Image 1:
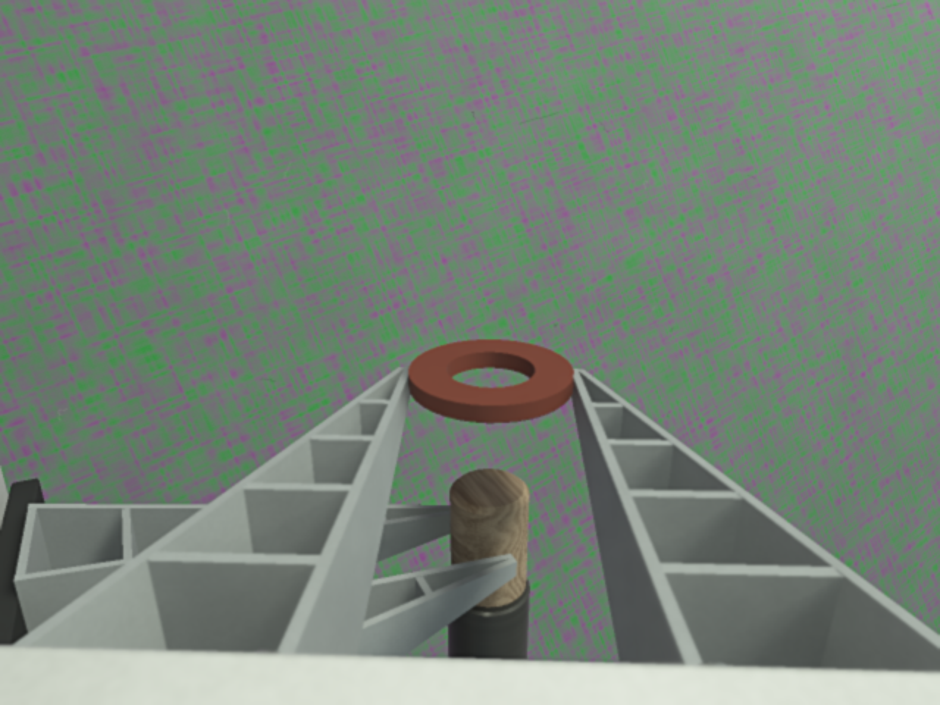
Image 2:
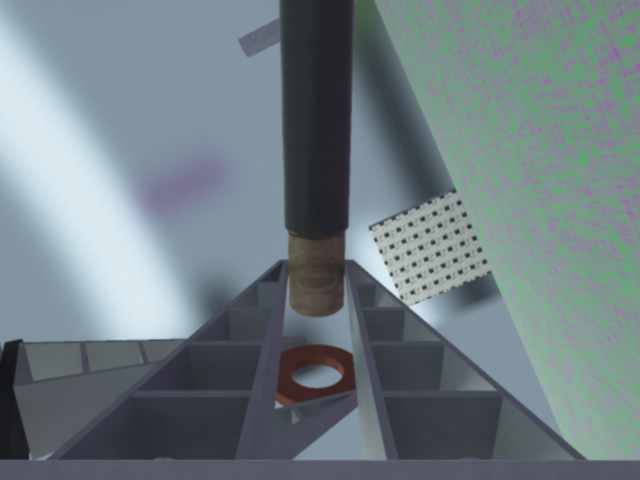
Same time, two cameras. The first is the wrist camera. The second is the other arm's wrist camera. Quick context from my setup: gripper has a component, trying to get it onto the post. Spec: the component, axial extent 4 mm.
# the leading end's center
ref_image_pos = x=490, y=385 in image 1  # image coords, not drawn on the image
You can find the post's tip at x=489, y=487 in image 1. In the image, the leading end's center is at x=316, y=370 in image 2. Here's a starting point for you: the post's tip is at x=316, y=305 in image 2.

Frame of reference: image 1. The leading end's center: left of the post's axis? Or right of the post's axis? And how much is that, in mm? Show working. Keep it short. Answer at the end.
Leading end at x=490, y=385, post at x=489, y=487
Gap along the axis ≈ 26.5 mm
Pushed straight on, it lands at x=489, y=487
Its miss has a component of 0.0 px left
Scale that way ≈ 4.22 px/mm
Offset = 0.0 / 4.22 = 0.0 mm
Answer: 0.0 mm
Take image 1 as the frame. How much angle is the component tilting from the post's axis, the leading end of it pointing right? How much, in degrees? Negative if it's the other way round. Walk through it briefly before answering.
Leading end at x=490, y=385
10 mm back along its center line: x=491, y=343
If it were straight, that would be at x=491, y=343
The difference has a component of 0.0 px right
At about 4.62 px/mm, that's 0.0 / 4.62 = 0.0 mm
Its tail end leans asin(0.0 / 10) = 0° that way
Answer: 0
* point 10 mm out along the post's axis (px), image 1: x=489, y=450
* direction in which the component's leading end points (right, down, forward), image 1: [0.00, 0.93, 0.37]
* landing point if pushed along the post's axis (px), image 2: x=316, y=305
